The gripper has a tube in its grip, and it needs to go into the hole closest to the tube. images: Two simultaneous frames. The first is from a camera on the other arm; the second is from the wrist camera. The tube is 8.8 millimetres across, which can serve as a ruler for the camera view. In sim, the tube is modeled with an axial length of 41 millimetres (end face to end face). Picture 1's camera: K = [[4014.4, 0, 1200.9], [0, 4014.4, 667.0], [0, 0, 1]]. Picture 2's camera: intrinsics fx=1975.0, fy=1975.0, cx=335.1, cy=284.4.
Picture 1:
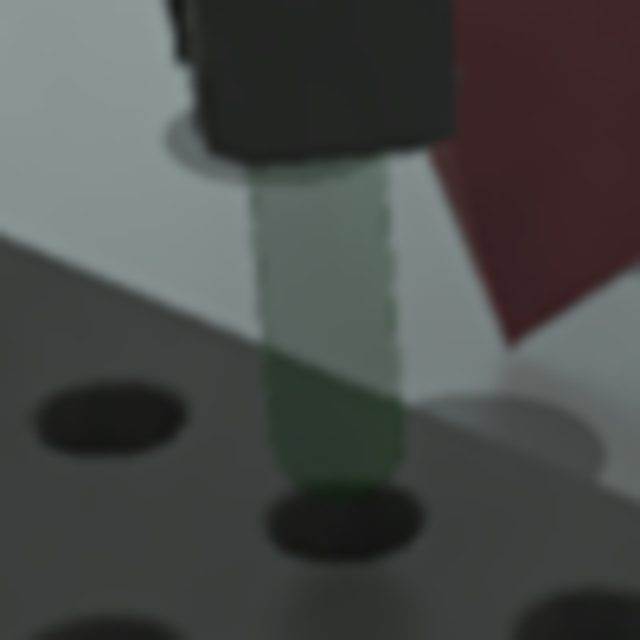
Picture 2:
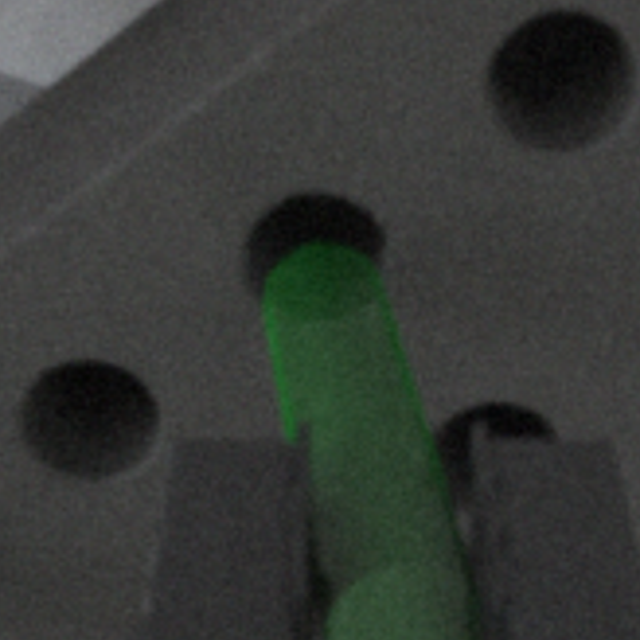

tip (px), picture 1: [342, 486]
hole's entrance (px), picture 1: [344, 520]
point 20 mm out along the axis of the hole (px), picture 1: [326, 259]
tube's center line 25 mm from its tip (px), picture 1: [317, 178]
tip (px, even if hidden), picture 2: [318, 277]
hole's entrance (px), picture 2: [317, 261]
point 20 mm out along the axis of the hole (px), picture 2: [315, 395]
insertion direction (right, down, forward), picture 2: [0.00, -0.44, 0.90]
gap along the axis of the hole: 2.7 mm
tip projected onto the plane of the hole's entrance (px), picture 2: [318, 261]
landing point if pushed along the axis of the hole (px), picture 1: [344, 520]
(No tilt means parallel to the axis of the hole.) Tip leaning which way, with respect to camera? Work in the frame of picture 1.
Away from the camera.
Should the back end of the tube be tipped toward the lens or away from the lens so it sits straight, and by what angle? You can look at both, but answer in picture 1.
Away from the lens, 7°
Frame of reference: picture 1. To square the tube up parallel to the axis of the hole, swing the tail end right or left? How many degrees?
right, 1 degree
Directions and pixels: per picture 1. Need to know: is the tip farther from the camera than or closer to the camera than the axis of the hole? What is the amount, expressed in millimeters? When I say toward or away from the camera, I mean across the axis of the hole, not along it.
closer, 0.1 mm
